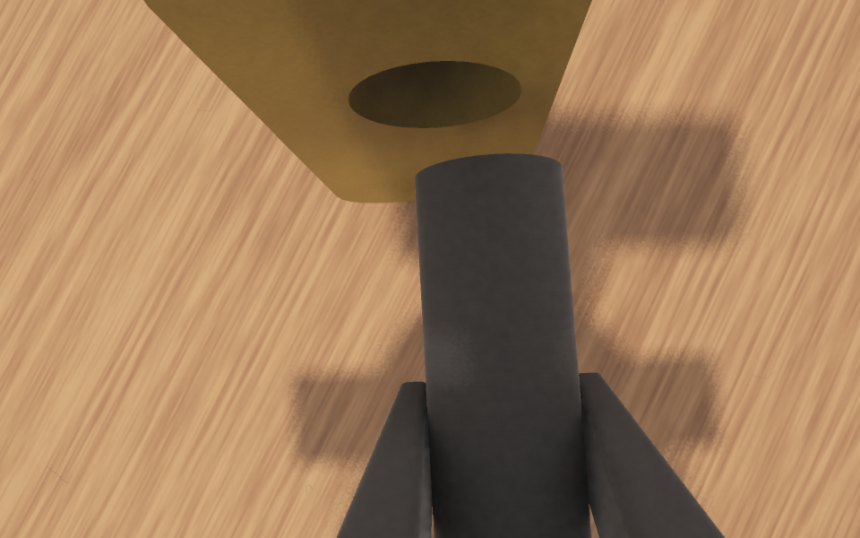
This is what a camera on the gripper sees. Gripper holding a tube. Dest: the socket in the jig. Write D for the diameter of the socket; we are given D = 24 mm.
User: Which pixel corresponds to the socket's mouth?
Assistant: [434, 99]
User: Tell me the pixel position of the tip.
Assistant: [487, 175]
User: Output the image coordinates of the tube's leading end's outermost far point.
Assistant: [486, 191]
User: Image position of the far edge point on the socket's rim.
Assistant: [439, 127]
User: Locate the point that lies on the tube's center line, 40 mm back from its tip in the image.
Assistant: [506, 457]
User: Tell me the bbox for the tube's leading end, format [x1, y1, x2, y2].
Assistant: [414, 153, 562, 191]
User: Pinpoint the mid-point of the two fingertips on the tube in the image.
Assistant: [500, 413]
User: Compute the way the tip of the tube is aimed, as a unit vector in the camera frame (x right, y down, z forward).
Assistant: [-0.06, -0.99, 0.10]
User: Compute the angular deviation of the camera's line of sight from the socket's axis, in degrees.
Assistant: 69°
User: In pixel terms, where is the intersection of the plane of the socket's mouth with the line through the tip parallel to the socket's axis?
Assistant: [483, 107]
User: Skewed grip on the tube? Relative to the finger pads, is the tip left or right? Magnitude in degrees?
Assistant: 0°
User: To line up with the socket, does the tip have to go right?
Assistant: no
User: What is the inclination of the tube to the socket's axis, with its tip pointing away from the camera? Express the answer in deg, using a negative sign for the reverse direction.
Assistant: 0
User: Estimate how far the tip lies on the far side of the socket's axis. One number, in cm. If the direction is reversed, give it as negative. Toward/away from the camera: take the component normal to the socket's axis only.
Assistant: 0.49
